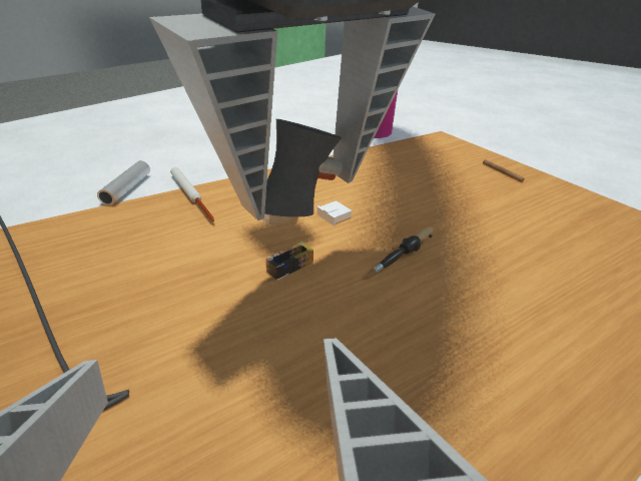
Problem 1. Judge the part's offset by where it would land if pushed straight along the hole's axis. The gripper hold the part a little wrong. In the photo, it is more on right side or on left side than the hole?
Left side
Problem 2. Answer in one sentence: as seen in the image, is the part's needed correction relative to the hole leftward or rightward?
Its needed correction is rightward.
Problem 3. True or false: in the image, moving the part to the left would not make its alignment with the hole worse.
False
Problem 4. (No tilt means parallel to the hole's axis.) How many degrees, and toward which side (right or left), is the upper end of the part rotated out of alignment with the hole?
19° to the right
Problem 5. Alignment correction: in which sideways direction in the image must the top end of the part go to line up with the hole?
Left
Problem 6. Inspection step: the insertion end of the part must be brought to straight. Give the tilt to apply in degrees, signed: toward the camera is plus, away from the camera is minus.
-12°
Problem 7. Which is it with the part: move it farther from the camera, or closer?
Move it farther from the camera, 8 mm.
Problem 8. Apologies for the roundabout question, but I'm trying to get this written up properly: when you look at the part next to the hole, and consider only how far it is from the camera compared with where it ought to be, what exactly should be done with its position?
Move it farther from the camera
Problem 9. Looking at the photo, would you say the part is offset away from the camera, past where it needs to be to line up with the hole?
No
